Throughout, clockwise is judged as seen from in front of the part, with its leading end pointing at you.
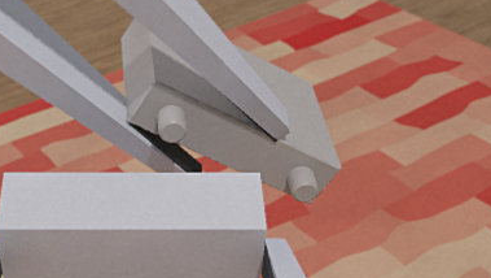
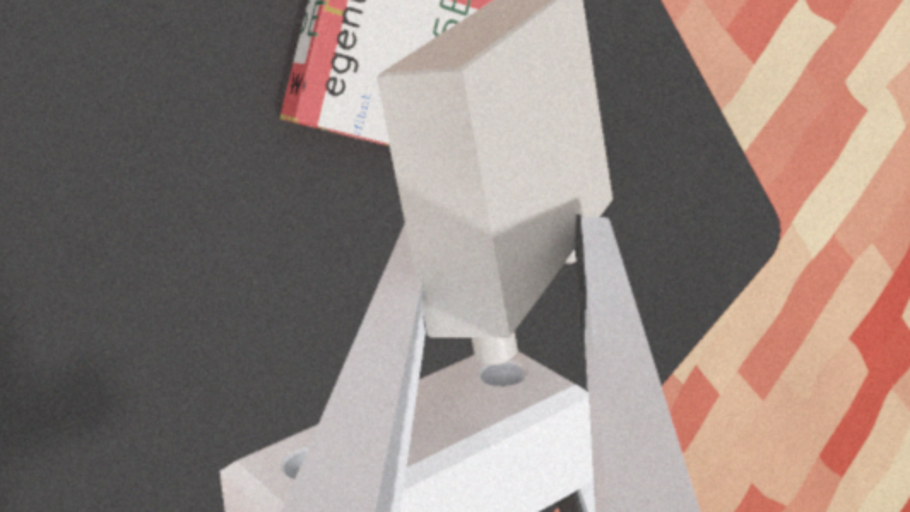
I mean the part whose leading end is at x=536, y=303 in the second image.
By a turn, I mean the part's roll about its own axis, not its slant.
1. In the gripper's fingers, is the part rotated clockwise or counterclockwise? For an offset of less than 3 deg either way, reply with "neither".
counterclockwise
